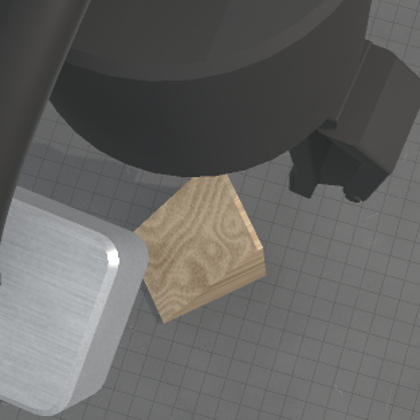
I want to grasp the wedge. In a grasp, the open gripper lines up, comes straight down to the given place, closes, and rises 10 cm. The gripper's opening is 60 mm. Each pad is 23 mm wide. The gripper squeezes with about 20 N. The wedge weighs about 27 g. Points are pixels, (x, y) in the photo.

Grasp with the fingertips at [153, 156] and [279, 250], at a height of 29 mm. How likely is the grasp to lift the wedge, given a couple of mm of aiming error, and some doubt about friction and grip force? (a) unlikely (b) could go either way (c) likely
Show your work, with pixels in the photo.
Way in: clear.
The fingers overlap it by 20 mm from their tips.
Width at the pads: 42 mm
Once gripped, the pads press on it about 10° from head-on.
Weight: about 27 g
Center of mass: [207, 241], 12 mm horizontally from the middle of where it's gripped
The pads can hold that.
Answer: c
